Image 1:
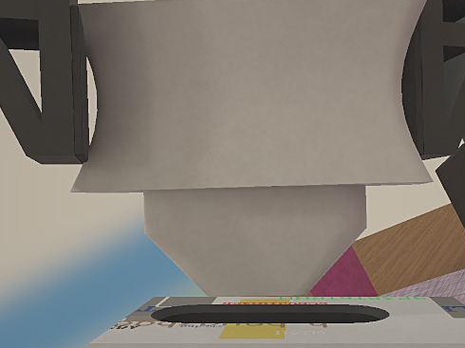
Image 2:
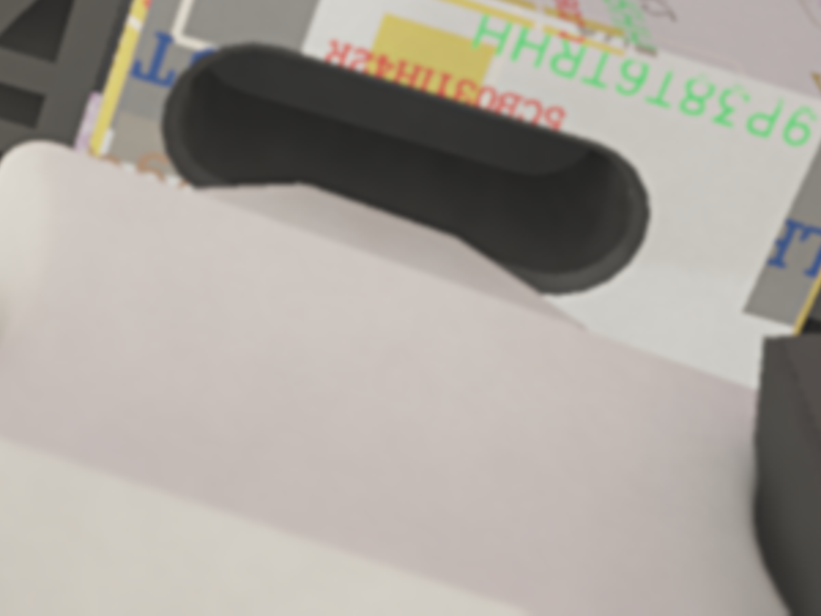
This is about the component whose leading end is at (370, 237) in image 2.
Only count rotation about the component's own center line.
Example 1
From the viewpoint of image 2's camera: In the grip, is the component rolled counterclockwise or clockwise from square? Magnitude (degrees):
Clockwise, 20°
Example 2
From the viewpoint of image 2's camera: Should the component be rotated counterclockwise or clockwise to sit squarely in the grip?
Counterclockwise
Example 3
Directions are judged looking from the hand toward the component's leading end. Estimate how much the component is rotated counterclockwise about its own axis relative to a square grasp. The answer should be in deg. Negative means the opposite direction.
-20
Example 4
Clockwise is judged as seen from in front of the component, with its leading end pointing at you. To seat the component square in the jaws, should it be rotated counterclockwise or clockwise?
Clockwise
